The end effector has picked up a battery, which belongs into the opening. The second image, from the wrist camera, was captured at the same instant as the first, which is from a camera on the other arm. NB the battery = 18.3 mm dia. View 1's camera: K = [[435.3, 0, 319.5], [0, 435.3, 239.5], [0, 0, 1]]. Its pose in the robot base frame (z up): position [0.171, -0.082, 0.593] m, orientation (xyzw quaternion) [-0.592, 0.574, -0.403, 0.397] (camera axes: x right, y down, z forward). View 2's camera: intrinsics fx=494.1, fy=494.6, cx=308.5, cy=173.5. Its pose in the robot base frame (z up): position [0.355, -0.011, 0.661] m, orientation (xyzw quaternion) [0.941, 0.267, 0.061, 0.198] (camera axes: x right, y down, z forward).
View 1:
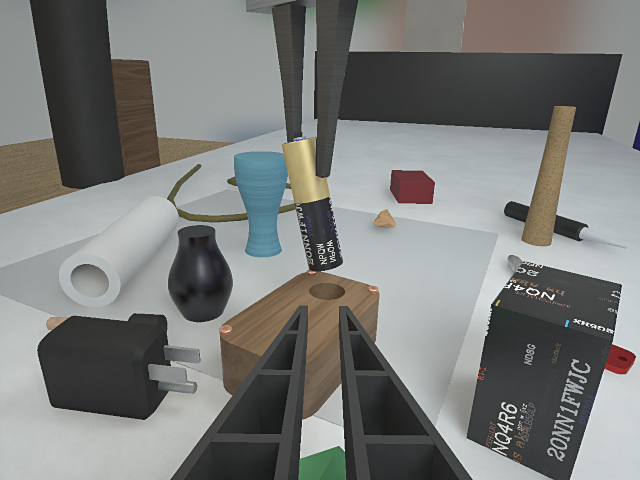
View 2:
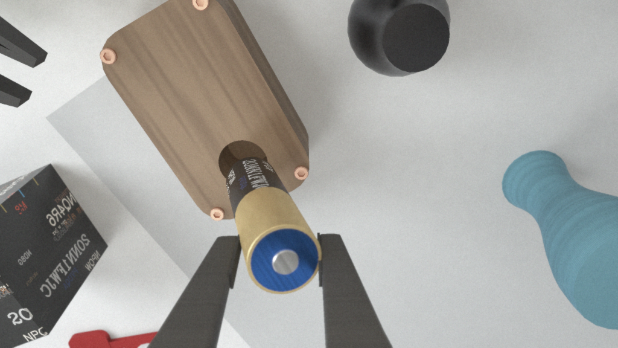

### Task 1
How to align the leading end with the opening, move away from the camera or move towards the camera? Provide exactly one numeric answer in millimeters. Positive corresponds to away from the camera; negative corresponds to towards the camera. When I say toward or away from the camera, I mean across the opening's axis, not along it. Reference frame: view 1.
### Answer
-5

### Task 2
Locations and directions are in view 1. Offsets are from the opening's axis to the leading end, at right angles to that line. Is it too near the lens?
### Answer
No

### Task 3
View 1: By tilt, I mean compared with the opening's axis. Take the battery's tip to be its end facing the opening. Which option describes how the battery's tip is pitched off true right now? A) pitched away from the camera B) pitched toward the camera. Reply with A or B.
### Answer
B

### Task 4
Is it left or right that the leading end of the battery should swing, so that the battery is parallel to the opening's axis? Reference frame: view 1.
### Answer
Left

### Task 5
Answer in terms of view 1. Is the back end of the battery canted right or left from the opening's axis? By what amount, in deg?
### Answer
Left, 13.0 deg
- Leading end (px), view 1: [326, 265]
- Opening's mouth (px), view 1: [327, 291]
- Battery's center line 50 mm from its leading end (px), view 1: [306, 170]
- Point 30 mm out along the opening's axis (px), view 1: [328, 237]
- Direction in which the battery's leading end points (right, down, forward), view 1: [0.20, 0.95, 0.23]
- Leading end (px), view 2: [251, 181]
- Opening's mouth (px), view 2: [243, 163]
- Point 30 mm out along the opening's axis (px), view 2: [232, 198]
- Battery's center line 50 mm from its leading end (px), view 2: [274, 235]
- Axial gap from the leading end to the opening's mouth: 12 mm
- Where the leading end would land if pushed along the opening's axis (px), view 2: [254, 167]
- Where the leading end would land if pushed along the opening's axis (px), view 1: [325, 286]
